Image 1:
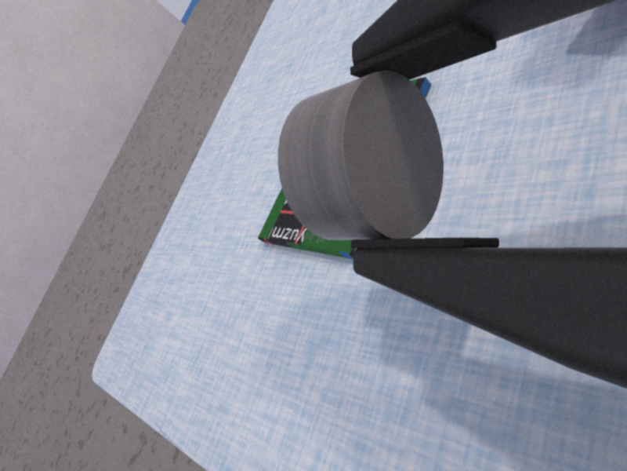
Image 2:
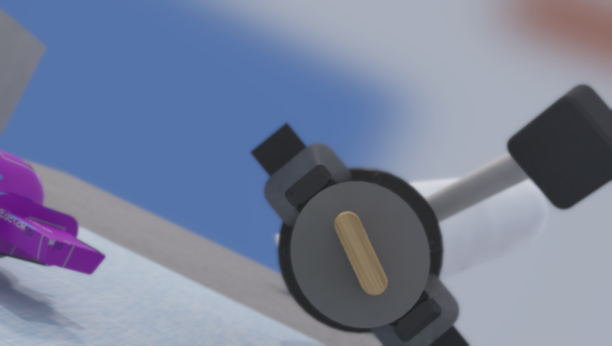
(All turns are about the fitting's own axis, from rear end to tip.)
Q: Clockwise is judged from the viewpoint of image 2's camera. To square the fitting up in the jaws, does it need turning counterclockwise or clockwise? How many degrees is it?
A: 15° counterclockwise

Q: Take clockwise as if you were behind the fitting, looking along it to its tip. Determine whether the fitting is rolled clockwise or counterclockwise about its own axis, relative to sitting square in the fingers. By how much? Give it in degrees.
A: 15° counterclockwise
